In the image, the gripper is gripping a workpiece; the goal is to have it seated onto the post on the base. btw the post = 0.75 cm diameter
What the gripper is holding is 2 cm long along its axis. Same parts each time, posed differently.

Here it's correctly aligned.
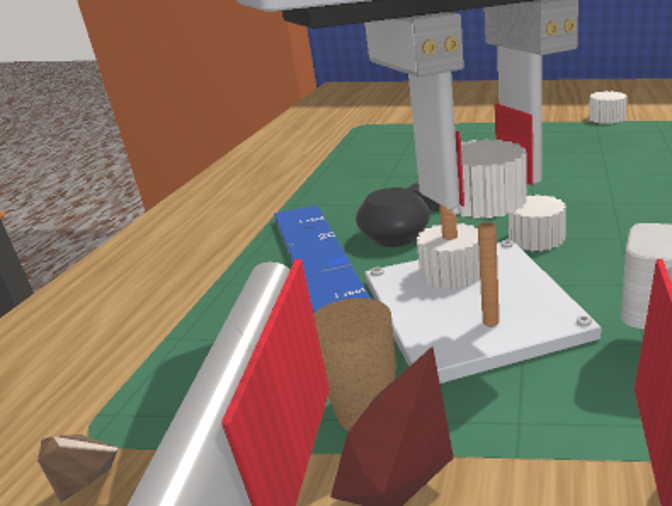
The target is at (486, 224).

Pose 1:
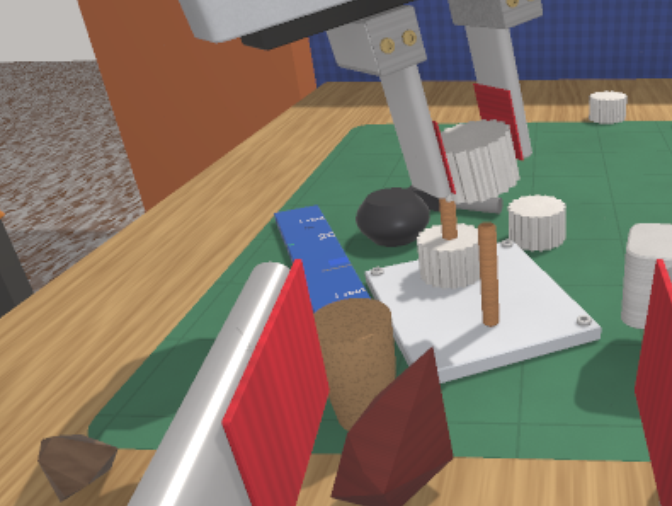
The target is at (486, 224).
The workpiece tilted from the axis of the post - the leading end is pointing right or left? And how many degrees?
Right, 10°
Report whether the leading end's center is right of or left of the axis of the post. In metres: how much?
Left, 0.002 m
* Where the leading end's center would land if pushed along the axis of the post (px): (481, 221)

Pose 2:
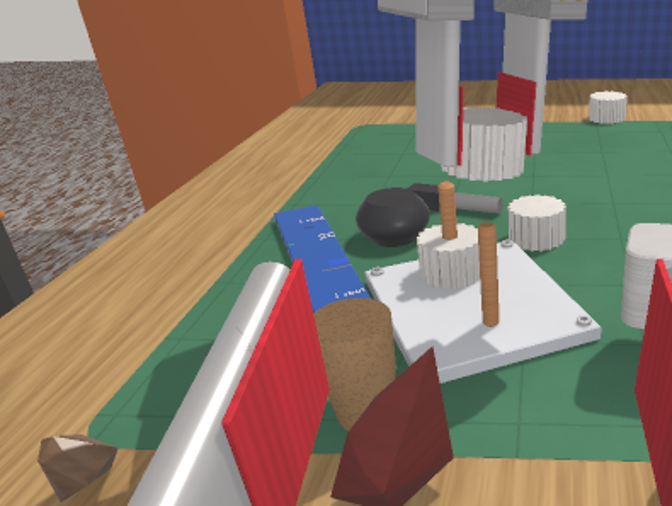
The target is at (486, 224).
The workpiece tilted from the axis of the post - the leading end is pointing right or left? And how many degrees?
Left, 5°
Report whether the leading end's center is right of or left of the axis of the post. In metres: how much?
Left, 0.001 m
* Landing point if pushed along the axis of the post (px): (484, 221)

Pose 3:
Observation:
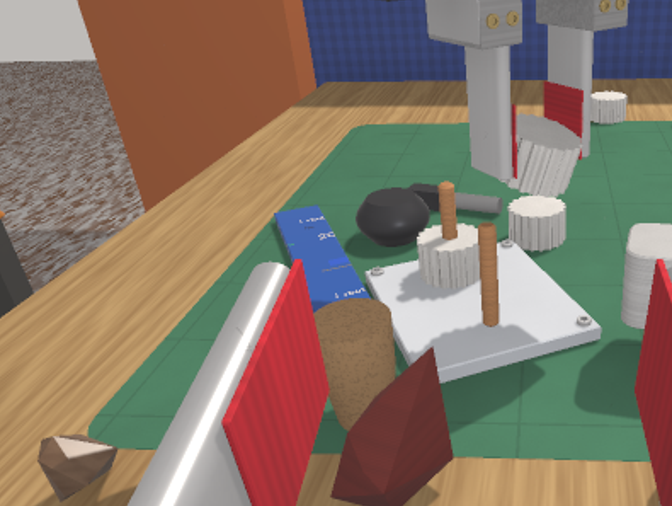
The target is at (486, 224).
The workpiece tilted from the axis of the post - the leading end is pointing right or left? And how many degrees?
Left, 17°
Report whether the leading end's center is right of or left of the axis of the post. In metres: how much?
Right, 0.018 m
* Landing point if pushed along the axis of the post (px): (529, 209)
